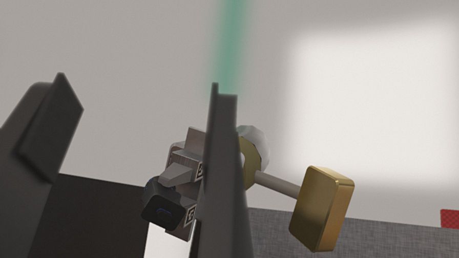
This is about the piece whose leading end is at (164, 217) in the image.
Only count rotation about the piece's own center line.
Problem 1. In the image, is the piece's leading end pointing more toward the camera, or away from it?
toward

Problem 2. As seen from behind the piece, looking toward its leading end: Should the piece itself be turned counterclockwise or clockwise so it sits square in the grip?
clockwise
